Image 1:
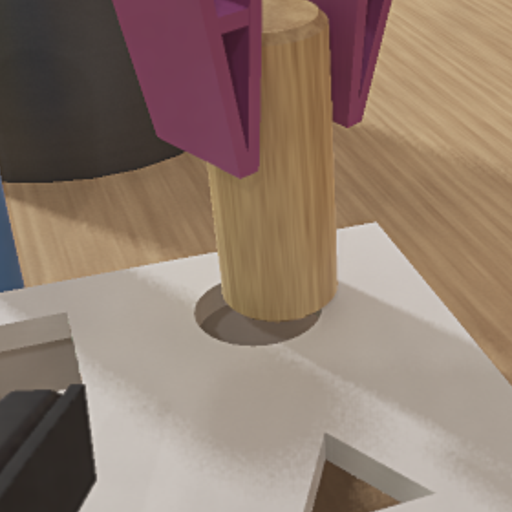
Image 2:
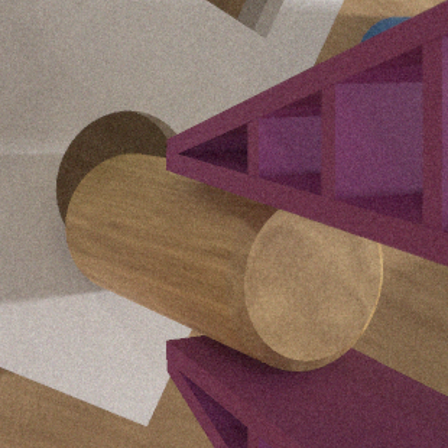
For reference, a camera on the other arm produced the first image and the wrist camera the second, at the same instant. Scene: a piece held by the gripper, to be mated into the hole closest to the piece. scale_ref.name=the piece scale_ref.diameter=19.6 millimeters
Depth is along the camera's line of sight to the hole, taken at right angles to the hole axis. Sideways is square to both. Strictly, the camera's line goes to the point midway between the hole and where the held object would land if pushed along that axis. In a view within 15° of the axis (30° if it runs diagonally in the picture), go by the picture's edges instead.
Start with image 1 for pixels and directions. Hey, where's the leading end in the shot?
(280, 292)
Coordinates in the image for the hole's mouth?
(258, 307)
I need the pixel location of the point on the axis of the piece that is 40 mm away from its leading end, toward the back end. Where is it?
(263, 72)
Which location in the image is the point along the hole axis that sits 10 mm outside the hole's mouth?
(255, 257)
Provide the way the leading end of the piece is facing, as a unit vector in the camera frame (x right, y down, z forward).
[0.00, 0.83, 0.55]
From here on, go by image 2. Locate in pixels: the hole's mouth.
(126, 184)
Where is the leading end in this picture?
(126, 221)
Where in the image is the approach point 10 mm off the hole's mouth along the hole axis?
(155, 193)
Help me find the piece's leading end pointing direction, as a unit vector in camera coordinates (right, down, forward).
[-0.49, 0.04, 0.87]
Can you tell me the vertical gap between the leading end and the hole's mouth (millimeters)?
0.5 mm
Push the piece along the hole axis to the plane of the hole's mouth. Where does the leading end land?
(125, 220)
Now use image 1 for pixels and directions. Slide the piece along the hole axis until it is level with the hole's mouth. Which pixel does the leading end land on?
(280, 294)
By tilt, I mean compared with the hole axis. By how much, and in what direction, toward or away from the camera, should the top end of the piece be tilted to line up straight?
2° away from the camera
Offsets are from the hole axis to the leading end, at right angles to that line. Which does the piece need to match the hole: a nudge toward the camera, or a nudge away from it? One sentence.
It needs a nudge toward the camera.
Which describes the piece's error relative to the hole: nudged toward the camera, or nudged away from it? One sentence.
It's nudged away from the camera.
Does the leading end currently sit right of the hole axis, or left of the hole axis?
Right
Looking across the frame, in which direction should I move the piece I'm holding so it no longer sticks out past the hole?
To the left.
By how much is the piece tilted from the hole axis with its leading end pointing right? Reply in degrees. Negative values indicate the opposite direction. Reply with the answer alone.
+1
